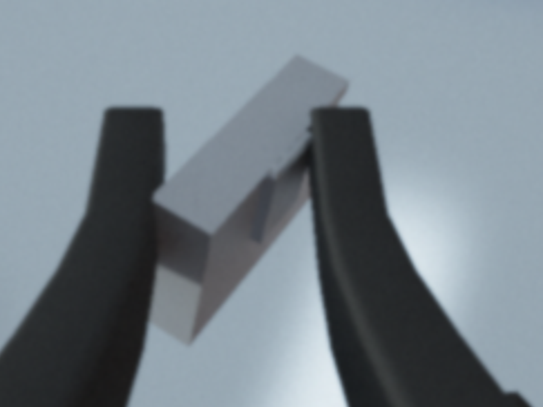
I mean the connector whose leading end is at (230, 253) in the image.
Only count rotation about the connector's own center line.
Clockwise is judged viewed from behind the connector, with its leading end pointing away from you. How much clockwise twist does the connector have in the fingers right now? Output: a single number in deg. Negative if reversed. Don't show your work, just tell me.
31.7
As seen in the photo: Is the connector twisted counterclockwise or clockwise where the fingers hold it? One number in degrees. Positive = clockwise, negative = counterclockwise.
31.7
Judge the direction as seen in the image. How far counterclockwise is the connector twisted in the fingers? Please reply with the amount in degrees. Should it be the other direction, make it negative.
-31.7
